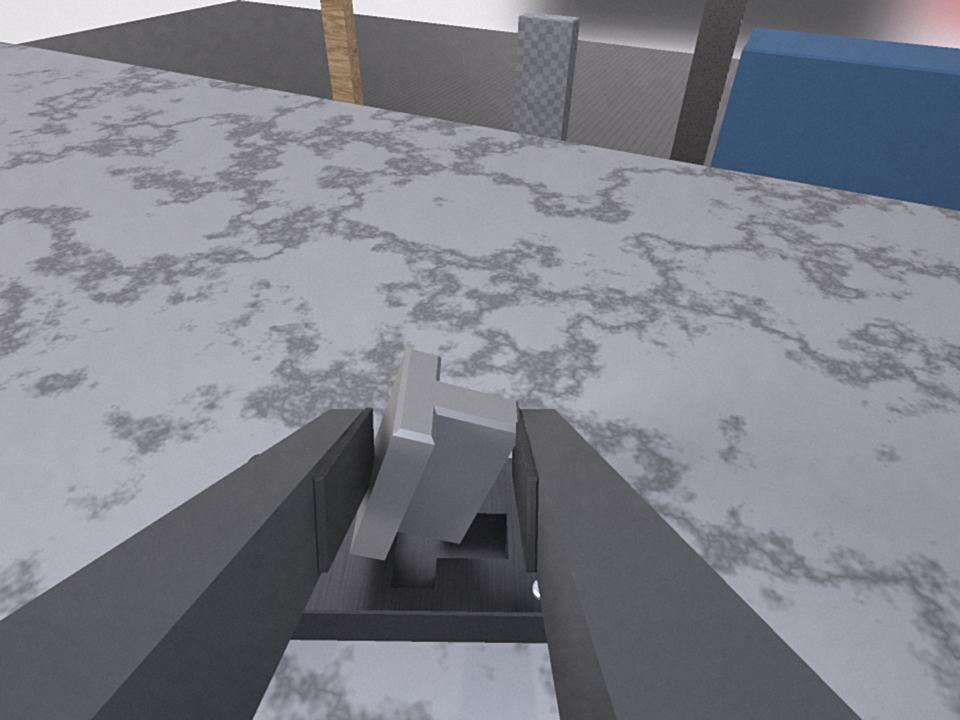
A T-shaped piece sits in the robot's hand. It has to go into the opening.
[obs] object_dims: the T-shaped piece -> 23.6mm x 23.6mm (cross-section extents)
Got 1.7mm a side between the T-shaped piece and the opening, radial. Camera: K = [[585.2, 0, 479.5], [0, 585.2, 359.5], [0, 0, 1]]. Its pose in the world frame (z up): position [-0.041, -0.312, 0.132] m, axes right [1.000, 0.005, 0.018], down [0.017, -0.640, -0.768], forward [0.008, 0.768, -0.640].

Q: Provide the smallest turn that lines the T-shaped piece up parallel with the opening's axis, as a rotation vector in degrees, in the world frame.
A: [1, -18, 0]
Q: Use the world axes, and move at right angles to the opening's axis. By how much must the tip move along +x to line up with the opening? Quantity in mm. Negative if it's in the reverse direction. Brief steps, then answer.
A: Move right ≈ 9.1 mm, along [0.99, 0.12, 0.00]
Move farther from the camera ≈ -0.8 mm, along [-0.12, 0.99, 0.00]
x: 9.1 × 0.99 + -0.8 × -0.12 = 9.1 mm
Answer: +9.1
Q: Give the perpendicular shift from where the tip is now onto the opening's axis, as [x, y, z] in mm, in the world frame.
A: [9.1, 0.3, 0.0]
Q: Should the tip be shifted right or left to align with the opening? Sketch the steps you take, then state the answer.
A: Tip at [409, 519], opening at [450, 534]
Gap along the axis ≈ 6.2 mm
Pushed straight in, it lands at [410, 535]
Its miss has a component of 39.2 px left
Scale that way ≈ 4.3 px/mm
Offset = 39.2 / 4.3 = 9.1 mm
Answer: right
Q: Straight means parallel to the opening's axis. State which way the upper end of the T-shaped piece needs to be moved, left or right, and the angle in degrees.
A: Left, 18 degrees
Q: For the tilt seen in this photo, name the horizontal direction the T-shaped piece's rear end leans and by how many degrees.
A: Right, 18°
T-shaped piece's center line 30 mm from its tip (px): [448, 432]
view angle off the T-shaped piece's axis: 37°
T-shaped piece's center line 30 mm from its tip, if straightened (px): [400, 427]
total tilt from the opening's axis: 18°
